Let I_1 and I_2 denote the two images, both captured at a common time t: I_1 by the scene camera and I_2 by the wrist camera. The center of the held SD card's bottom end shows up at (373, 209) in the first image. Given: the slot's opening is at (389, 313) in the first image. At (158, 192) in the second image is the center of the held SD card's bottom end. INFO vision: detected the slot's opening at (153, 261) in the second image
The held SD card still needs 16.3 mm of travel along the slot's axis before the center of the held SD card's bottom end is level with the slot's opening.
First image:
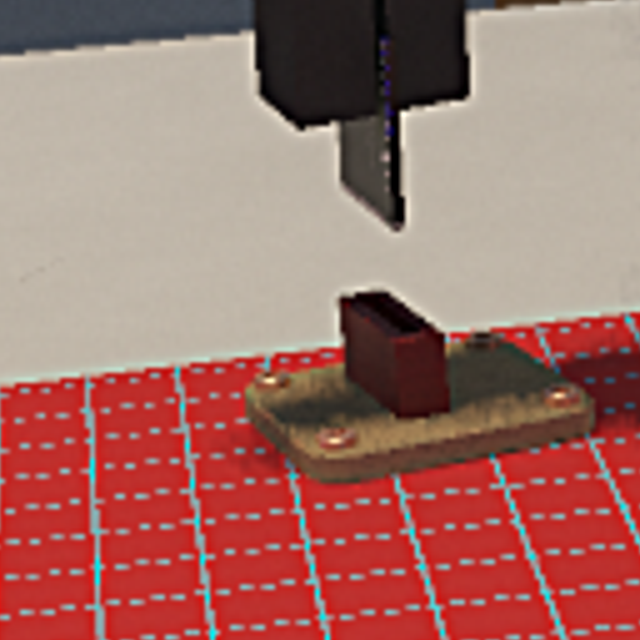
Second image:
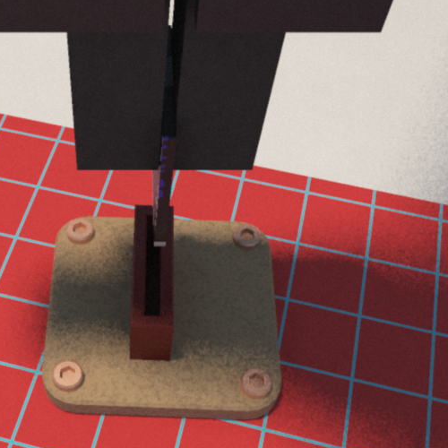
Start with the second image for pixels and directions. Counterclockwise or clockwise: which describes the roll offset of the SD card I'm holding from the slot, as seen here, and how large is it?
Counterclockwise, 2°.

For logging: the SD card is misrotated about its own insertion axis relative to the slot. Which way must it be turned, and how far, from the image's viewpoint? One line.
clockwise 2 degrees

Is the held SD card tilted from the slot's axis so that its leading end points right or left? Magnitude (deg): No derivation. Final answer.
1° left

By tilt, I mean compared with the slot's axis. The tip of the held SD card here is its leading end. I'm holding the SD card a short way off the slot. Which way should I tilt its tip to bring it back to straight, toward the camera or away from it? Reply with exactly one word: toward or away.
toward

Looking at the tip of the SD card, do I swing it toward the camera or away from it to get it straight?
Toward

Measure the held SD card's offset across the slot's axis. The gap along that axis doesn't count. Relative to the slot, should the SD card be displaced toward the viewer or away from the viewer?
Toward the viewer

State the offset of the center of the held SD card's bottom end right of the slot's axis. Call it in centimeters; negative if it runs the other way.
0.00

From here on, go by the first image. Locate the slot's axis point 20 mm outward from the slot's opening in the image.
(379, 194)

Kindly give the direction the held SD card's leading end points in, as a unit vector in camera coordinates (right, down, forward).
[0.09, 0.90, 0.42]

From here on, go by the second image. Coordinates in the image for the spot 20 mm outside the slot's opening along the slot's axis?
(157, 200)

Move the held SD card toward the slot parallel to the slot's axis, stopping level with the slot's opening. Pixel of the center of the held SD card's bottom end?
(154, 242)

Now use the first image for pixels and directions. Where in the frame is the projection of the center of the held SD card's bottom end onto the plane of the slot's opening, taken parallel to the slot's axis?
(381, 305)

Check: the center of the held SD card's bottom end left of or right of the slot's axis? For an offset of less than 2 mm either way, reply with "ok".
ok
